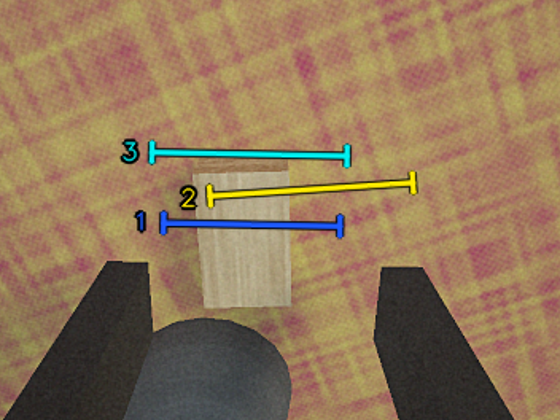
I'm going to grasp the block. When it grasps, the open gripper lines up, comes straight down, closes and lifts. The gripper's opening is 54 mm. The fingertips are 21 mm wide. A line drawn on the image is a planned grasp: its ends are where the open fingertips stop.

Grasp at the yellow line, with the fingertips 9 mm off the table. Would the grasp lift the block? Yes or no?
No
